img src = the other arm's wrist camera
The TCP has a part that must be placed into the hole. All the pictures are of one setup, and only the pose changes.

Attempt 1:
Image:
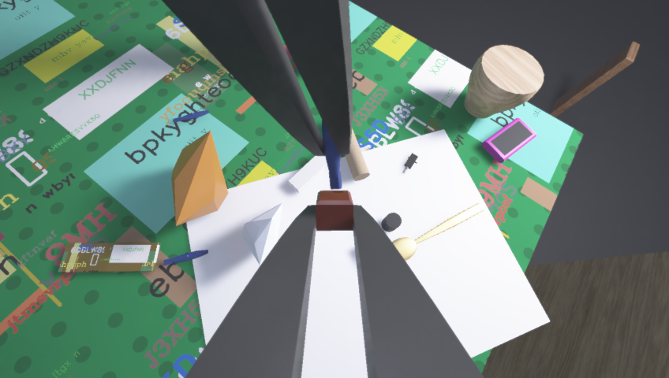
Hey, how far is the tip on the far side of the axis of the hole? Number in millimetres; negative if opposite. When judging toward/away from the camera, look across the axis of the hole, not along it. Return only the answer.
-5.6
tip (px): [335, 189]

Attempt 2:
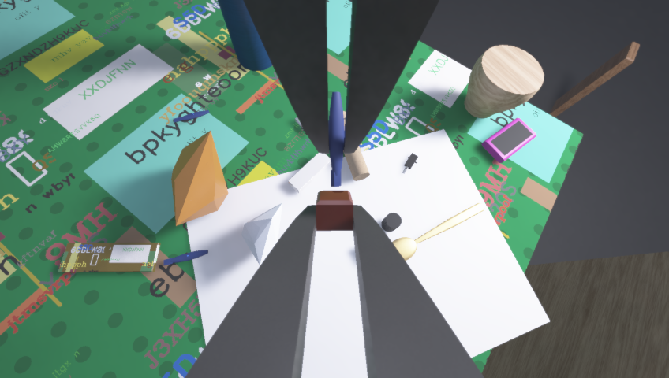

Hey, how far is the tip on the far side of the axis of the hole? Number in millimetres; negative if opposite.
-4.0
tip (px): [336, 186]

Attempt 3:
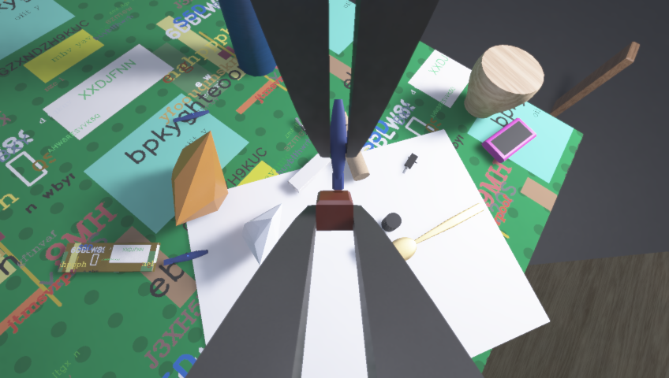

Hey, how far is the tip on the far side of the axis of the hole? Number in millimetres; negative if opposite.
0.0
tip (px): [338, 189]

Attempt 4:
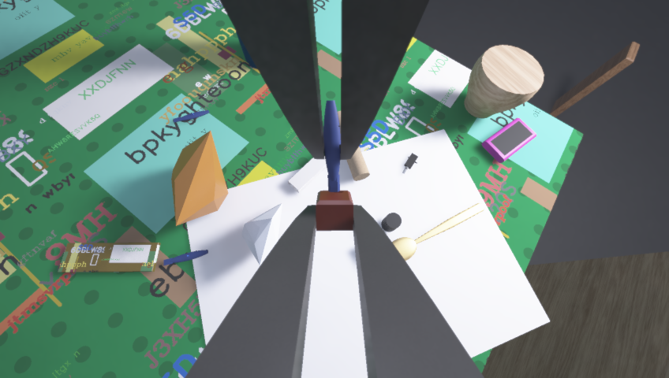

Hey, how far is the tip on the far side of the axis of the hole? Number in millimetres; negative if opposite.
-1.6
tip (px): [334, 191]

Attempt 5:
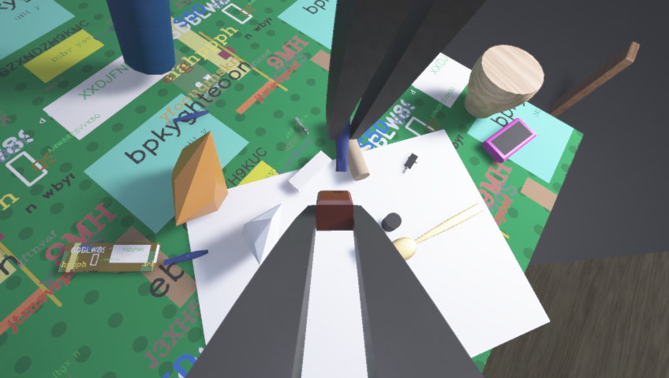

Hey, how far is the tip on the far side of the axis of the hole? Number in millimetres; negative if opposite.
6.8
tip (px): [341, 171]

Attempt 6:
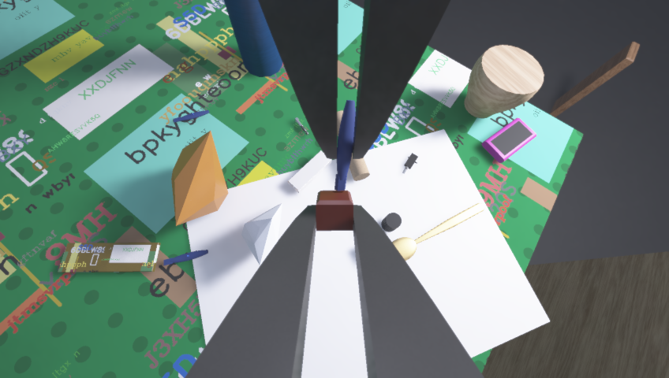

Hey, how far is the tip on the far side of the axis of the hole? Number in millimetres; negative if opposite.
0.2
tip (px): [340, 190]

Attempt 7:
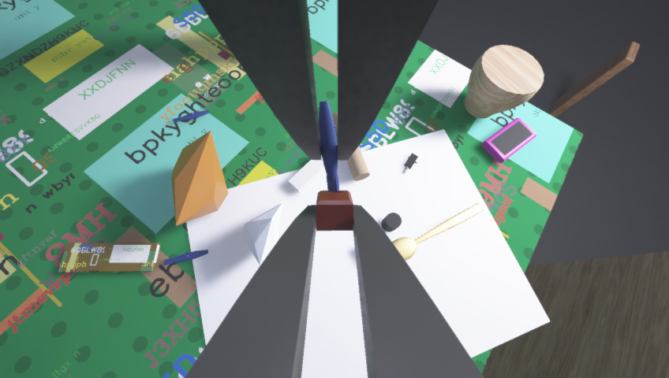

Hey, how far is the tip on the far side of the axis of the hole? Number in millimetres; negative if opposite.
-0.4
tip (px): [333, 190]

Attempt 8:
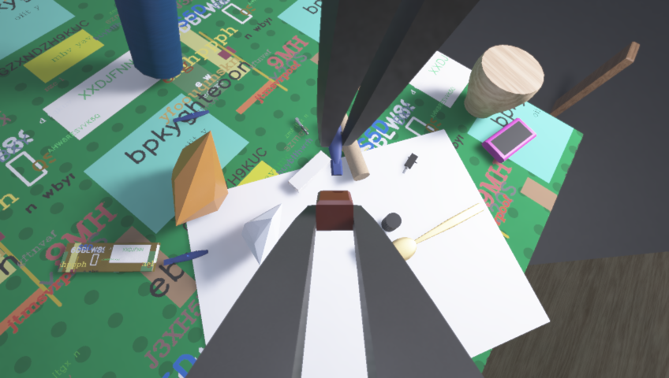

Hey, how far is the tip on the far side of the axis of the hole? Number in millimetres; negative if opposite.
1.6
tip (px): [337, 175]
